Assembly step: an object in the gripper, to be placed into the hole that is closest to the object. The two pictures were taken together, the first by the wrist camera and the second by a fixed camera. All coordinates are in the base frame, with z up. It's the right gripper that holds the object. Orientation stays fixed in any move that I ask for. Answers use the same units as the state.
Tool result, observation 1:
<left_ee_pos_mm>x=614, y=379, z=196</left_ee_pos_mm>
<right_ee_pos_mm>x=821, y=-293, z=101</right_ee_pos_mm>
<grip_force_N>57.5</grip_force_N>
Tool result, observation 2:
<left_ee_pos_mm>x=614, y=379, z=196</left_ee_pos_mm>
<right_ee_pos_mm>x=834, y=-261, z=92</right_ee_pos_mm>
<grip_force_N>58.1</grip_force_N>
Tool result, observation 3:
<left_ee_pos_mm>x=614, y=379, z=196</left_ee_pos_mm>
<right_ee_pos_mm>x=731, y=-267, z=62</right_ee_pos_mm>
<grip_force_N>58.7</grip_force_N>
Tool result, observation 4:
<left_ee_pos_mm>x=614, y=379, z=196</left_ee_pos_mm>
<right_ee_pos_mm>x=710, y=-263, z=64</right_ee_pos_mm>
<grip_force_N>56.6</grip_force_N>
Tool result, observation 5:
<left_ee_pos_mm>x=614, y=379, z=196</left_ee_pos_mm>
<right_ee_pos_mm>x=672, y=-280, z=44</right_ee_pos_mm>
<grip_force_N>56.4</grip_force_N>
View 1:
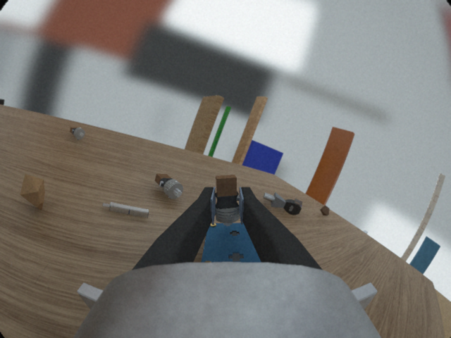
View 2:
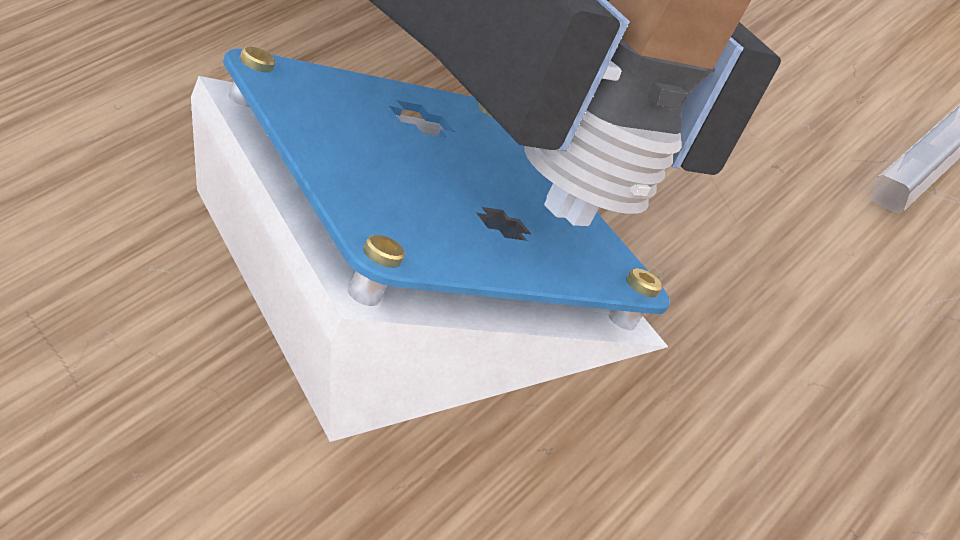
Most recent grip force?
56.4 N

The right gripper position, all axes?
x=672, y=-280, z=44

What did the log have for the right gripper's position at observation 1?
x=821, y=-293, z=101

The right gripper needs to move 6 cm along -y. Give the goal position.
x=672, y=-340, z=44
